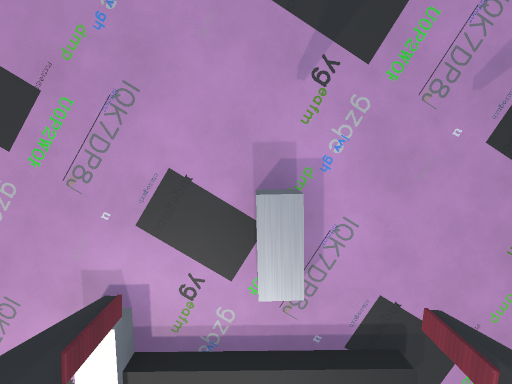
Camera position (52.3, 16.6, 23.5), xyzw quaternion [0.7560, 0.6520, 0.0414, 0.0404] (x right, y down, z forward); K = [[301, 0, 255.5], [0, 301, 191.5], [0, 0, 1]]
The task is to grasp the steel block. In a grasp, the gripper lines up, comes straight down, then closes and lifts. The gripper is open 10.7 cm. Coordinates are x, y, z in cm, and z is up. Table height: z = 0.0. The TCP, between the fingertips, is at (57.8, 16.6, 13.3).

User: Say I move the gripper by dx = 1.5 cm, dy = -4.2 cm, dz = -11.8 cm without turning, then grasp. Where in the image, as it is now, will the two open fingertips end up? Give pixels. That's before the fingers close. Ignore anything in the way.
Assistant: (138, 255) and (281, 262)

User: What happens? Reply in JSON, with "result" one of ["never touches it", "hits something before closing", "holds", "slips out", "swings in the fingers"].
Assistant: {"result": "hits something before closing"}

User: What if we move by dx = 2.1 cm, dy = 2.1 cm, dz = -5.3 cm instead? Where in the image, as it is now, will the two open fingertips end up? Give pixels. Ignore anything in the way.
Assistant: (212, 288) and (409, 296)

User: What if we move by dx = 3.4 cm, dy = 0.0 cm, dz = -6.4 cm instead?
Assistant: (181, 305) and (365, 313)
